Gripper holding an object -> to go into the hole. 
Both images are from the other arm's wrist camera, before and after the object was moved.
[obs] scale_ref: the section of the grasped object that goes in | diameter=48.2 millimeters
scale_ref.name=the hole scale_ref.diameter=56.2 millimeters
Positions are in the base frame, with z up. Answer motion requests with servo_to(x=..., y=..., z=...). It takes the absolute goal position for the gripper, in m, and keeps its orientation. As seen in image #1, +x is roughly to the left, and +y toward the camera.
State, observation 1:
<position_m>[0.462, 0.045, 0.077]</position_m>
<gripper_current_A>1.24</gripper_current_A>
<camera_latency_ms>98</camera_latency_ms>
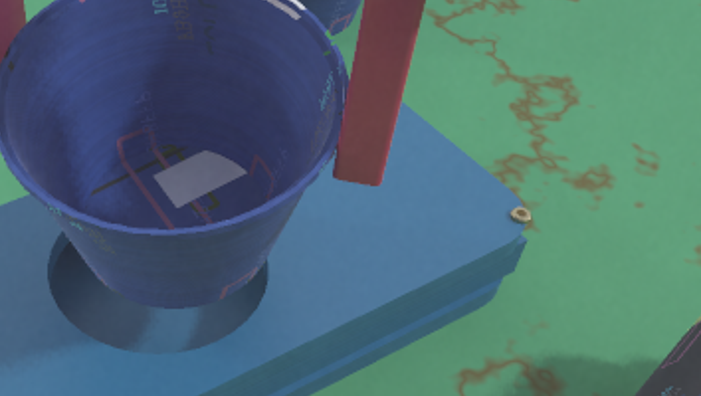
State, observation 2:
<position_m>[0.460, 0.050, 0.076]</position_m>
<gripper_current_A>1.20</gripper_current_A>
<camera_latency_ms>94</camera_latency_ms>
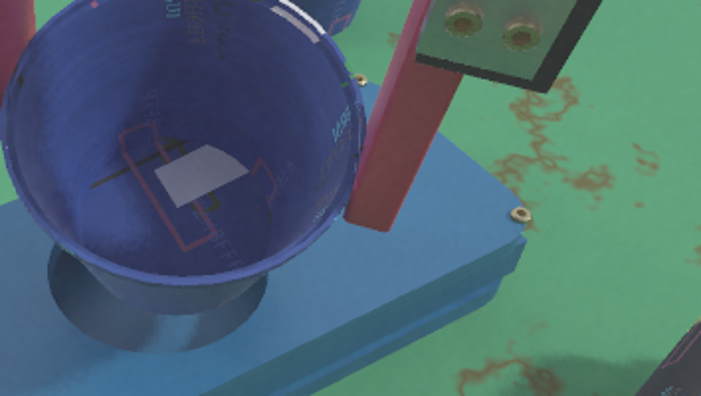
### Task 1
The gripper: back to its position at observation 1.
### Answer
servo_to(x=0.462, y=0.045, z=0.077)
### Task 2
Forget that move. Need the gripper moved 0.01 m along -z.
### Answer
servo_to(x=0.460, y=0.050, z=0.066)
